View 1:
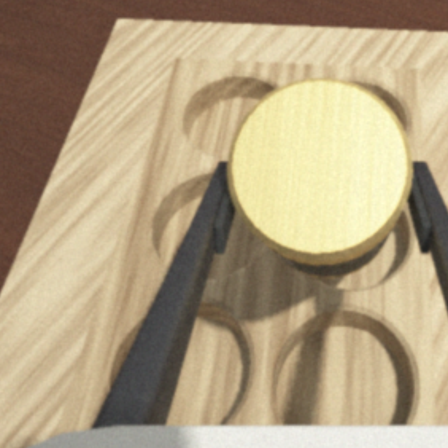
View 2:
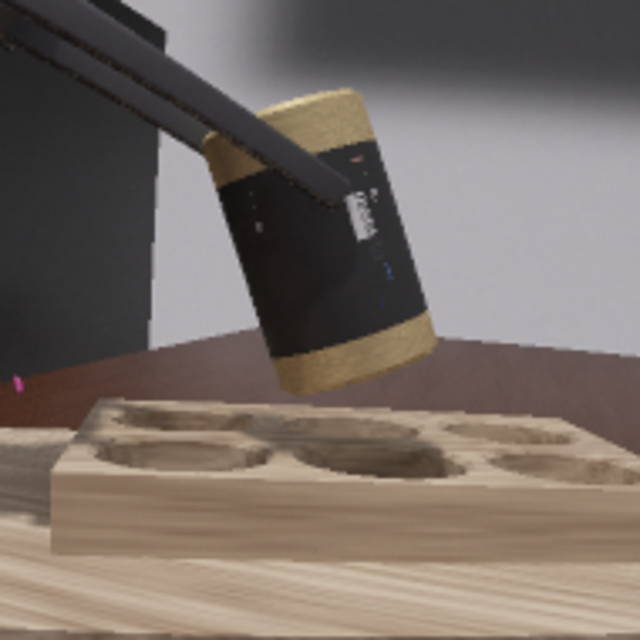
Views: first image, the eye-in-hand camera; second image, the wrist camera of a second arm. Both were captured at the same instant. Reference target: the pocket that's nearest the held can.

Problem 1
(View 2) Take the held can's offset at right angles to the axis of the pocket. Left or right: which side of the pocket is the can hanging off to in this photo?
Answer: left
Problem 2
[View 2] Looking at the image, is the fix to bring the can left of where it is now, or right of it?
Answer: The fix is to bring it right.
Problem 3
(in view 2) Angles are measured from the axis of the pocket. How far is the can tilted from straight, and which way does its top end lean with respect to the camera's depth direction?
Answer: 4 degrees, top end toward the camera
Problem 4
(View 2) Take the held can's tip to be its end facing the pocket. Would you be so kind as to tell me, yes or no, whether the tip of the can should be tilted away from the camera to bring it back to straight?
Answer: No
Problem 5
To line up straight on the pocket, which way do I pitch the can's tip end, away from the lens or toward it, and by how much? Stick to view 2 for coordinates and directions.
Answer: Toward the lens, 4°
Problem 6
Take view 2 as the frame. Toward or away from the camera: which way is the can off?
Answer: Away from the camera
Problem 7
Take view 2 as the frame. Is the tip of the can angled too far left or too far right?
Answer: Too far right
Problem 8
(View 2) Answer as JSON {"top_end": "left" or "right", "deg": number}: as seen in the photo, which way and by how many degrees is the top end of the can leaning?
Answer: {"top_end": "left", "deg": 21}
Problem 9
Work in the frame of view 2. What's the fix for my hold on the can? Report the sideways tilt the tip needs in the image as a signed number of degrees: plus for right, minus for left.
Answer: -21°
